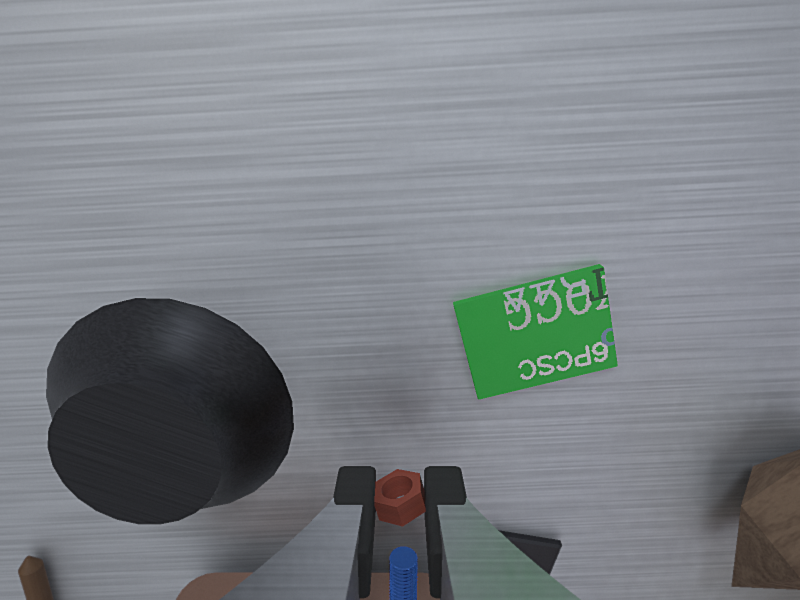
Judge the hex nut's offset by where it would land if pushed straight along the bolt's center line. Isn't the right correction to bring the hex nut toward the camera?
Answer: Yes
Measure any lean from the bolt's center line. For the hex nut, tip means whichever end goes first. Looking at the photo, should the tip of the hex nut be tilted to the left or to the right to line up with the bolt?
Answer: To the left.
